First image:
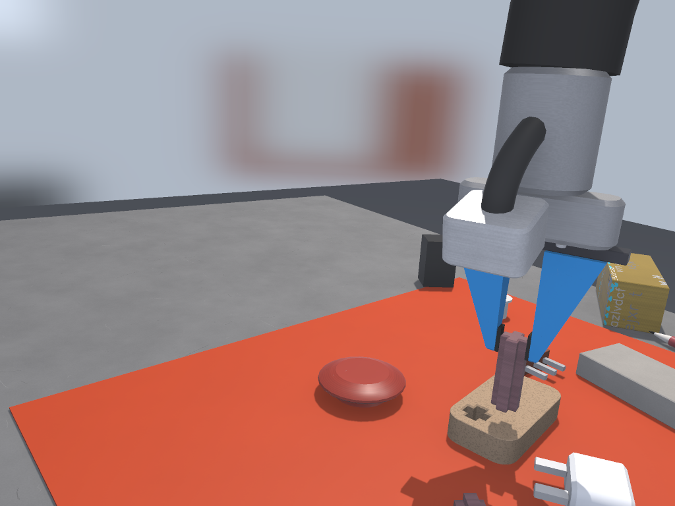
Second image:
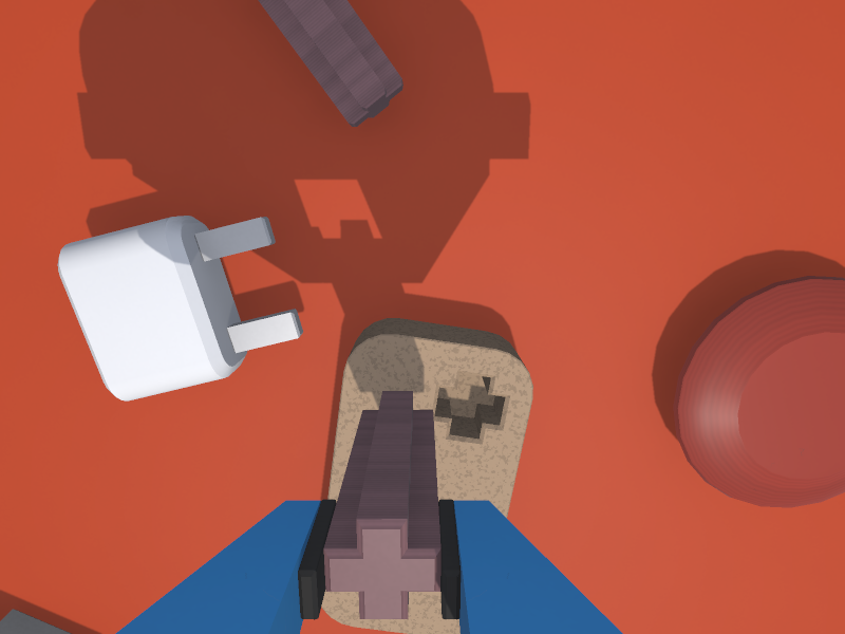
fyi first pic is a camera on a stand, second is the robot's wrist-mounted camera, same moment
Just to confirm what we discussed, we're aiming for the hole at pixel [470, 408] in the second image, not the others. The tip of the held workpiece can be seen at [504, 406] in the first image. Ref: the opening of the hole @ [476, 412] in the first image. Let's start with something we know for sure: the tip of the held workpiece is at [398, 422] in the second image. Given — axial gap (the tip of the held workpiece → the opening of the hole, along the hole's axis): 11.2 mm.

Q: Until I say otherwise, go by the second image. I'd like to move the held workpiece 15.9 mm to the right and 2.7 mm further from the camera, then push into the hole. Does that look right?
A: No. Twist the held workpiece 8.7 degrees clockwise, as seen from its tail end. Then make that move, and guide it straight in.

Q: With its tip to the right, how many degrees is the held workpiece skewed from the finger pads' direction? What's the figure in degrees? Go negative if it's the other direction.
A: -0.1
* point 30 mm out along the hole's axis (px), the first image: [482, 367]
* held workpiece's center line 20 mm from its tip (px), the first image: [509, 375]
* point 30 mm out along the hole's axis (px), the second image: [486, 477]
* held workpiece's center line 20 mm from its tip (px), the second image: [393, 472]
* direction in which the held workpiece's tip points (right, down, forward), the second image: [0.00, -0.22, 0.97]
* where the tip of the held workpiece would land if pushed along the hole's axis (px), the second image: [400, 401]
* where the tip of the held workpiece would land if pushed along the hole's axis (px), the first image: [502, 423]
